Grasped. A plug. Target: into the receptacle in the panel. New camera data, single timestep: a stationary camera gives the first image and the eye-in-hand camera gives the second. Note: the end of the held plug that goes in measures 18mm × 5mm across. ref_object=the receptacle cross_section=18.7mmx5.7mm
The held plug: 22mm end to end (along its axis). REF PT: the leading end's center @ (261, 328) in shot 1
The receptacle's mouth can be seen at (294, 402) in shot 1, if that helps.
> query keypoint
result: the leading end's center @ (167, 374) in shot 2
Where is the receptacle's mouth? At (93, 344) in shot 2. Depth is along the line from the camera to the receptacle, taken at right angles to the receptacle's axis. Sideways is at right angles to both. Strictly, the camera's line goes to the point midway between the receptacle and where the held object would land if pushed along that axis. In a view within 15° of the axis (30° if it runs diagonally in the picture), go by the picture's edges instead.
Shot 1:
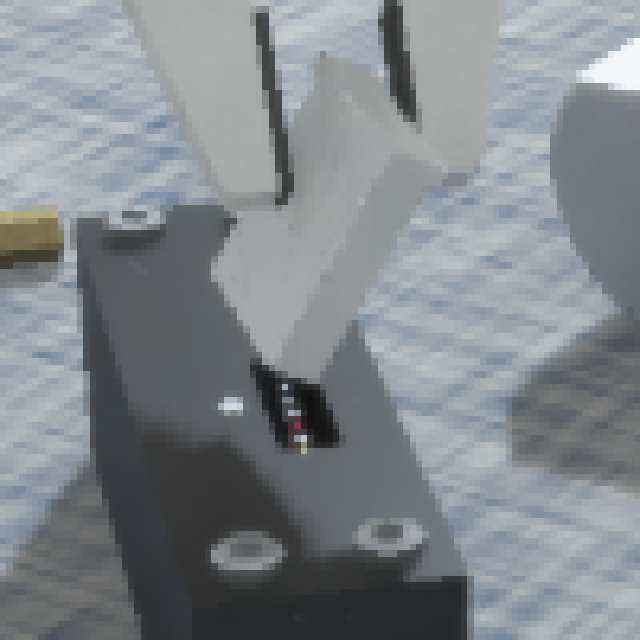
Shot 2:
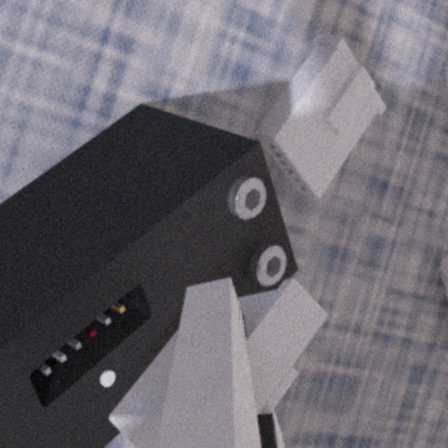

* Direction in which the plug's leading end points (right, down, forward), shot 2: [-0.39, 0.34, 0.86]
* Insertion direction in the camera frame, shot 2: [-0.62, -0.13, 0.77]
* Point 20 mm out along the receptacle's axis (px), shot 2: (202, 412)
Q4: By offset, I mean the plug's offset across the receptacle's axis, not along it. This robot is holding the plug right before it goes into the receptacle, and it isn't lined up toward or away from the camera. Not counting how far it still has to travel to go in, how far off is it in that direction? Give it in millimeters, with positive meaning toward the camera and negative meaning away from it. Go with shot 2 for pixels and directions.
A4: -4.3 mm
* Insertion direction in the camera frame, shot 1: [0.00, 0.89, 0.46]
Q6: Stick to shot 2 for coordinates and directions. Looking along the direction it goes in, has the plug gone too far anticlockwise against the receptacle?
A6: Yes
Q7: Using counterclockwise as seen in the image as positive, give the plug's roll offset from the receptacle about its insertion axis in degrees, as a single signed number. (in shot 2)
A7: 9.1
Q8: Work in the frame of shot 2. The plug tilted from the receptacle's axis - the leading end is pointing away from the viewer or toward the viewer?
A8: Away
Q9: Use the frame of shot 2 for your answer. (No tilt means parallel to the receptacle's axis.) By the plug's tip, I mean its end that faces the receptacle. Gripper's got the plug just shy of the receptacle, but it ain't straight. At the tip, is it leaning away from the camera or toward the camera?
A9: Away
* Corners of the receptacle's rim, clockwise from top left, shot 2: (27, 375), (140, 281), (153, 315), (43, 410)
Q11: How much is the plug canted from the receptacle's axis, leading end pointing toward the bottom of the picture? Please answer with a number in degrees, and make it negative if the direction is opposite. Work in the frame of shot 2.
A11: 14.2
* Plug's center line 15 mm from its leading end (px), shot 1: (342, 182)
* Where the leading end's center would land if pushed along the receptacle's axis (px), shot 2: (120, 345)
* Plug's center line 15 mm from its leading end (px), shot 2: (226, 368)
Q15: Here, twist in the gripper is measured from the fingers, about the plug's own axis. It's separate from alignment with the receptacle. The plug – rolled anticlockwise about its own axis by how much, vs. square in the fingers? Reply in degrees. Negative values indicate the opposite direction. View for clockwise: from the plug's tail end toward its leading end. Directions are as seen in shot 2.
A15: 8.9
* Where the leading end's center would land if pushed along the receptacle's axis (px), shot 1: (266, 423)
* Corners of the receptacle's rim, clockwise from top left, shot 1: (246, 361), (308, 354), (345, 445), (280, 452)
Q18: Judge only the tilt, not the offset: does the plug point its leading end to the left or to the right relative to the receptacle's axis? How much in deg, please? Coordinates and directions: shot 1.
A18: 30.2° left
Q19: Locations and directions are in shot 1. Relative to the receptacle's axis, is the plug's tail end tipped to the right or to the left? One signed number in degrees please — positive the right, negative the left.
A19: 30.2
